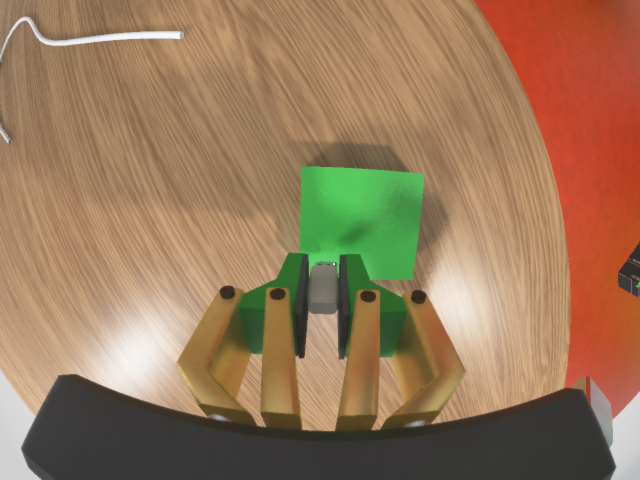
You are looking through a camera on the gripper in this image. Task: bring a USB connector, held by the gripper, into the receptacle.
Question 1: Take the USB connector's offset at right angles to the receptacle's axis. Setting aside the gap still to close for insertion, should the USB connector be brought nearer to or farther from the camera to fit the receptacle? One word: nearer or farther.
farther
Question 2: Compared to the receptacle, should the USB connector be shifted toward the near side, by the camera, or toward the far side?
Toward the far side, 2.7 mm.
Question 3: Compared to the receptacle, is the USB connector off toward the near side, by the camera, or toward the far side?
Toward the near side, 2.7 mm.
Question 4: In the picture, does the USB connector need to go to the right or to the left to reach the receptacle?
It needs to go to the right.
